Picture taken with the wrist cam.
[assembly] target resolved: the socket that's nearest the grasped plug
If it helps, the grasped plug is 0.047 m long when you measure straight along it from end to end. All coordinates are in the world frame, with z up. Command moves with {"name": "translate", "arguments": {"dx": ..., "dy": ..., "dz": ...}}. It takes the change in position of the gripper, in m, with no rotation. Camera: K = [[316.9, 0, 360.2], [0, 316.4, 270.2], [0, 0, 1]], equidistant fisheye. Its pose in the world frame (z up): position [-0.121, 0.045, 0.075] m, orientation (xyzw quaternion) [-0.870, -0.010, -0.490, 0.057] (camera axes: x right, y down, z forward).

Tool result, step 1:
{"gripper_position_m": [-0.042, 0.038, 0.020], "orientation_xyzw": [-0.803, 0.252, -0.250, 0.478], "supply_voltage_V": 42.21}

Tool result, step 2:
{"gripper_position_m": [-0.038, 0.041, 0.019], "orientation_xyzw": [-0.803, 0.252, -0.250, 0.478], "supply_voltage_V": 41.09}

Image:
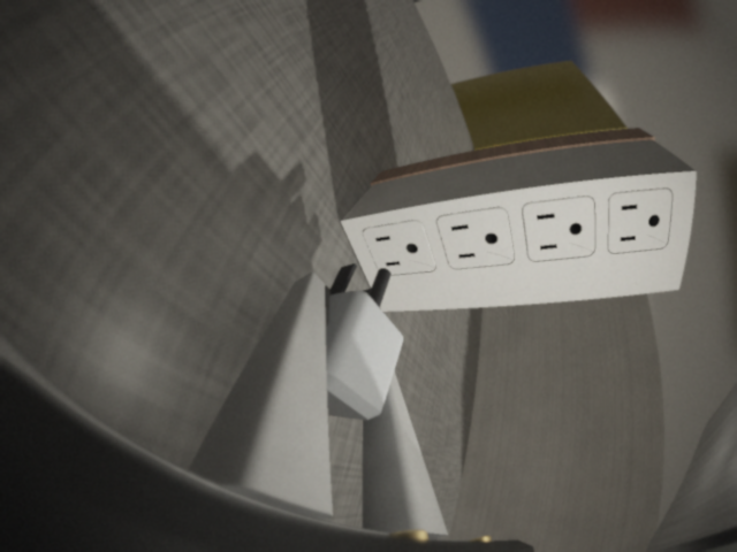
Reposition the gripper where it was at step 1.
{"name": "translate", "arguments": {"dx": -0.004, "dy": -0.003, "dz": 0.001}}
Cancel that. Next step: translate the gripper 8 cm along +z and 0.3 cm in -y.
{"name": "translate", "arguments": {"dx": 0.000, "dy": -0.003, "dz": 0.080}}
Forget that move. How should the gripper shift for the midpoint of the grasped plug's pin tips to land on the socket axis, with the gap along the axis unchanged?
{"name": "translate", "arguments": {"dx": 0.004, "dy": -0.005, "dz": 0.000}}
